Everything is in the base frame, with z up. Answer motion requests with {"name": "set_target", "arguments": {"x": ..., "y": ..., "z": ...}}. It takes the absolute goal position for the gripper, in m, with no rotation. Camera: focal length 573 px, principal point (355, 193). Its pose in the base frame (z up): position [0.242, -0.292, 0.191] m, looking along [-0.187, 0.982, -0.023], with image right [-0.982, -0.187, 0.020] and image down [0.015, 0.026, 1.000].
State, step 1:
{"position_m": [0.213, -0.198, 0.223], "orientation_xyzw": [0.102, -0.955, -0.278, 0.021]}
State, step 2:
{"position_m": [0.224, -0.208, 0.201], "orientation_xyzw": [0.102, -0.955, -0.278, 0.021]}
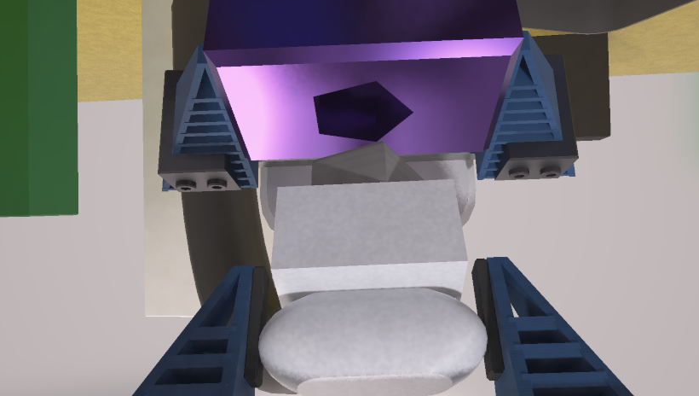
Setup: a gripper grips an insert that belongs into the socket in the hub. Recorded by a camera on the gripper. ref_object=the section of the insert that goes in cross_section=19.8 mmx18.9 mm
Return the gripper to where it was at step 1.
{"name": "set_target", "arguments": {"x": 0.213, "y": -0.198, "z": 0.223}}
